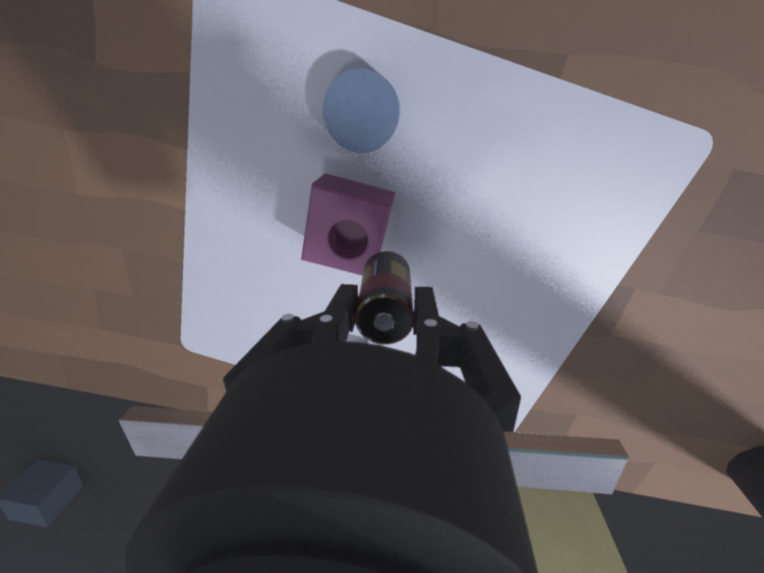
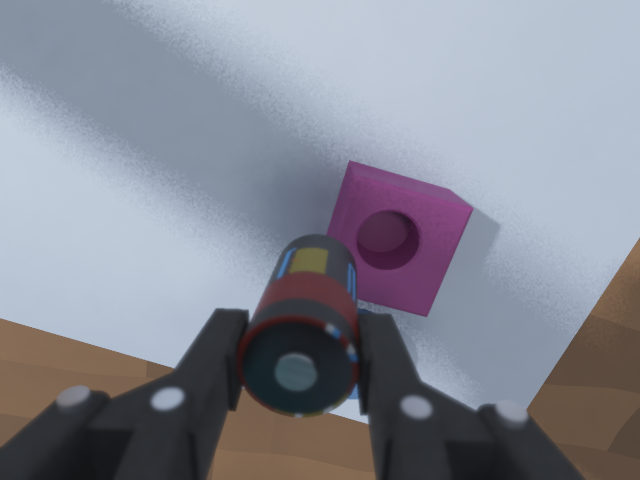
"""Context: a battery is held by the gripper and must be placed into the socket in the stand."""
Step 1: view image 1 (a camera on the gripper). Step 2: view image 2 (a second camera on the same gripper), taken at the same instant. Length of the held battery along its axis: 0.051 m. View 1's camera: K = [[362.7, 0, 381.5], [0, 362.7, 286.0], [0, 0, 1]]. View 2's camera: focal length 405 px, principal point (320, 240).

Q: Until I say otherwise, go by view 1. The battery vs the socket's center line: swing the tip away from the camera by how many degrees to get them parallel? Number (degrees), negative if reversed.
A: -1
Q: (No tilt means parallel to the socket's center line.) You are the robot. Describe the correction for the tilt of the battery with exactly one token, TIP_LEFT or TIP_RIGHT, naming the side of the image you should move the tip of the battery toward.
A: TIP_RIGHT
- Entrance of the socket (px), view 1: (347, 240)
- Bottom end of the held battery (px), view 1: (386, 272)
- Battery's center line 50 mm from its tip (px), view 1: (384, 321)
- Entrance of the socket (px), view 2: (388, 242)
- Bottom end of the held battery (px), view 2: (316, 271)
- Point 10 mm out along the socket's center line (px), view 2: (392, 251)
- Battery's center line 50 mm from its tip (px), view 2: (296, 369)
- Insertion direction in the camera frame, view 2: [0.02, -0.34, 0.94]
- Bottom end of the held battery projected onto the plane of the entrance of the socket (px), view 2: (319, 231)
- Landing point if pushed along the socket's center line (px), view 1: (392, 246)
